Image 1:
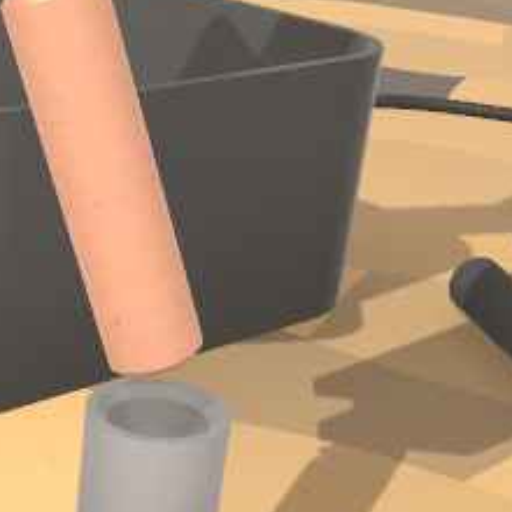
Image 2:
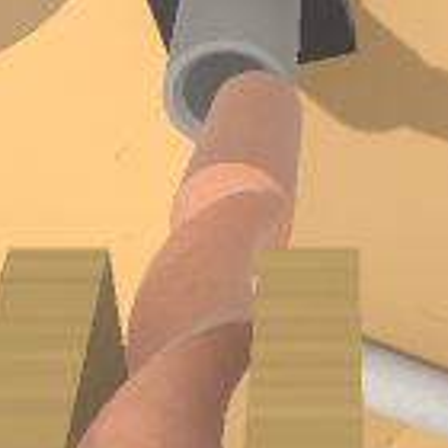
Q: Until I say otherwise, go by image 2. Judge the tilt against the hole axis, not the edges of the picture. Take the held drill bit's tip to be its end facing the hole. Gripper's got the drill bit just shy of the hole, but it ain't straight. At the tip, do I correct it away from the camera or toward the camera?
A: Toward
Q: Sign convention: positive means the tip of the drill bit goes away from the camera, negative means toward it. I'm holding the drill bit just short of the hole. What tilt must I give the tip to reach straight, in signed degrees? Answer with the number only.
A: -21
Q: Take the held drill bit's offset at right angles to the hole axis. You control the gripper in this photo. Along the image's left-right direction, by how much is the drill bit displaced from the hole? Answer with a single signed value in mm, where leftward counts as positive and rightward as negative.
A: -3.8 mm
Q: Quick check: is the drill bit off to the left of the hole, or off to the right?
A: It's off to the right.
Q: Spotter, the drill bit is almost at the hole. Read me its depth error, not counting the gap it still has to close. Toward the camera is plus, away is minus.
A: +1.2 mm
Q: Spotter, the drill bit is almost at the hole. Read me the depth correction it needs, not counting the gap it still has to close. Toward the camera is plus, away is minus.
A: -1.2 mm
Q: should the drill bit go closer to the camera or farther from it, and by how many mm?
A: farther from the camera, 1.2 mm
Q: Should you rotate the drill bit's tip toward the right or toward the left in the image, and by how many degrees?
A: Toward the left, 2°
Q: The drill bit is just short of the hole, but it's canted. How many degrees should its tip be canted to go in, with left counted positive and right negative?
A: +2°
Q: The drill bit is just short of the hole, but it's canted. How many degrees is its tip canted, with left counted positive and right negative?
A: -2°
